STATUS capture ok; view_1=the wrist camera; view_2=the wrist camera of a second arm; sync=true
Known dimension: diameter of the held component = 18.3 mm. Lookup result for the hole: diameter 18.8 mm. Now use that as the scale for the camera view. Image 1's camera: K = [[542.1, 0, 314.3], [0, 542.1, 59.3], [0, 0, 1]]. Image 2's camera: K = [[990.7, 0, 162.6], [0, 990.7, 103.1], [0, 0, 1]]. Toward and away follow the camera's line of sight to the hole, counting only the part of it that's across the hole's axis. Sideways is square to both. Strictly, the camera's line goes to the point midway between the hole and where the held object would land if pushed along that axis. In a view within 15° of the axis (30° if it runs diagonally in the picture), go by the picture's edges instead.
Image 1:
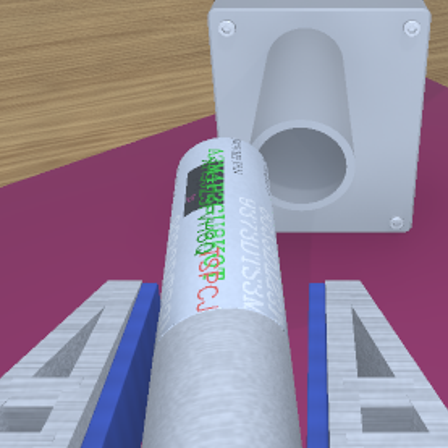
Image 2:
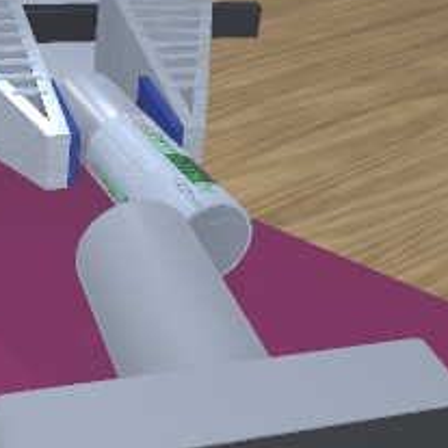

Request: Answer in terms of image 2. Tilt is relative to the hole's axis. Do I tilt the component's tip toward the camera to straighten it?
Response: Yes.
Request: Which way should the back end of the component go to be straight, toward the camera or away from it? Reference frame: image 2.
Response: Away from the camera, by 4°.
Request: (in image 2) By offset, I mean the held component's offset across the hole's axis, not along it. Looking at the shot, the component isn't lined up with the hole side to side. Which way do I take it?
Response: Left
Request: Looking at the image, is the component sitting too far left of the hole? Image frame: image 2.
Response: No
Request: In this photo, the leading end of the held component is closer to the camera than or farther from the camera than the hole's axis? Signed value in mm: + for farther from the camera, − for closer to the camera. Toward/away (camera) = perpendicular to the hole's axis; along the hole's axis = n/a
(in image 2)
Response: 8.7
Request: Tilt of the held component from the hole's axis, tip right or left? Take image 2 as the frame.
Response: Right
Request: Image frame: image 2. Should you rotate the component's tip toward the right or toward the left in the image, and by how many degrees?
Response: Toward the left, 8°
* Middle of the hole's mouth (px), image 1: (300, 167)
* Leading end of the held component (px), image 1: (222, 174)
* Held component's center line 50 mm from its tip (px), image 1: (222, 424)
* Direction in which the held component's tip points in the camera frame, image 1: [-0.15, -0.41, 0.90]
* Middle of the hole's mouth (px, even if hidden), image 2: (134, 252)
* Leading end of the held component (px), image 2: (211, 244)
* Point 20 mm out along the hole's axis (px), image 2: (107, 197)
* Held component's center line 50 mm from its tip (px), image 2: (107, 132)
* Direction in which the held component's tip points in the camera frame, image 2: [0.44, 0.40, -0.80]
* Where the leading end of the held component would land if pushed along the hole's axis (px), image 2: (214, 248)
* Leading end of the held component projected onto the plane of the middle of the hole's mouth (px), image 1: (223, 170)
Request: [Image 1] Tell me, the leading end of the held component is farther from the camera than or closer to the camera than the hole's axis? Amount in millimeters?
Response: Farther, 3.4 mm
